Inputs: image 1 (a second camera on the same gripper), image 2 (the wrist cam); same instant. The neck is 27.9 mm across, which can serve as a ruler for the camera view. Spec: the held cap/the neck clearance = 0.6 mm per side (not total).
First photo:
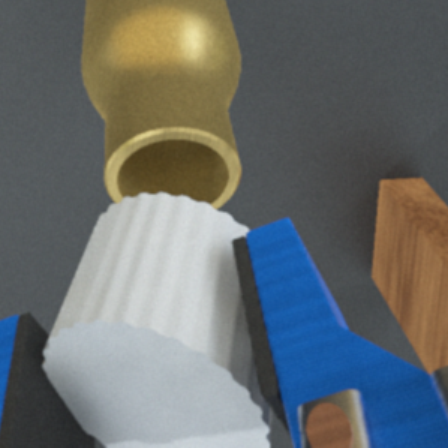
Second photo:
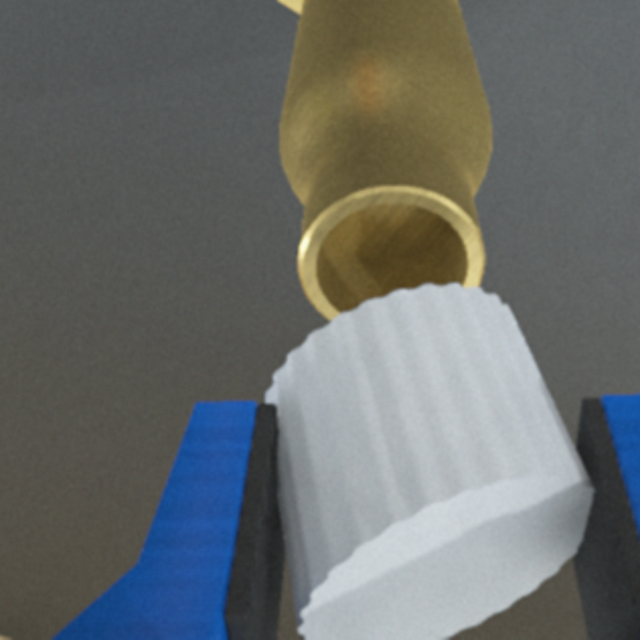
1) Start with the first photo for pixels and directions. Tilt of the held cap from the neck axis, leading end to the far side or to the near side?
far side
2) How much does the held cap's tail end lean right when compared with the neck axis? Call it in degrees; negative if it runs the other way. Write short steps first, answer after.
Leading end at (182, 266)
20 mm back along its center line: (152, 393)
If it were straight, that would be at (197, 406)
The difference has a component of 43.7 px left
At about 6.98 px/mm, that's 43.7 / 6.98 = 6.3 mm
Its tail end leans asin(6.3 / 20) = 18° that way, so its leading end points right
Answer: -18
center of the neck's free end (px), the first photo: (173, 179)
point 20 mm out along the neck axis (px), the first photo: (183, 280)
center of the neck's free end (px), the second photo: (392, 267)
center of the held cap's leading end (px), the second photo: (395, 373)
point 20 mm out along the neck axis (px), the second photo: (397, 385)
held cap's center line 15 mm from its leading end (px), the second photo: (435, 503)
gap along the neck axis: 17.8 mm
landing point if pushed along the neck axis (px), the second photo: (390, 269)
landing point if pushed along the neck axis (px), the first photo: (173, 178)
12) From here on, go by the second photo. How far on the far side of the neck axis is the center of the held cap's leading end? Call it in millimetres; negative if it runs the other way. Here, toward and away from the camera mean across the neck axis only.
+0.4
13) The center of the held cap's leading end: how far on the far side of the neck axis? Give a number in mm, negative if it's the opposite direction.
+0.4
